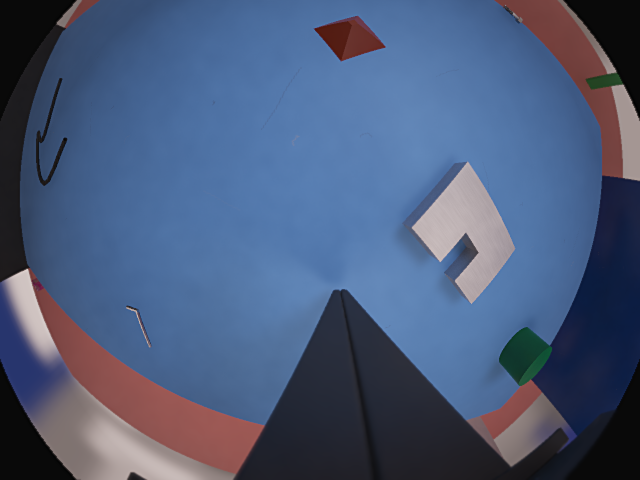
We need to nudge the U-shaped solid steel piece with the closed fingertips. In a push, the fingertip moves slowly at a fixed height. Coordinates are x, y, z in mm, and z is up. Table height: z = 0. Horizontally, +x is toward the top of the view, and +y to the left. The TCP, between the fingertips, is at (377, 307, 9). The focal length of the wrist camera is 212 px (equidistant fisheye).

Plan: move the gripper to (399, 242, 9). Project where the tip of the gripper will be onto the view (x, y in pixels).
(452, 252)

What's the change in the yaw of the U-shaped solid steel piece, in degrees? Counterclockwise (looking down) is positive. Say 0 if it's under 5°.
0
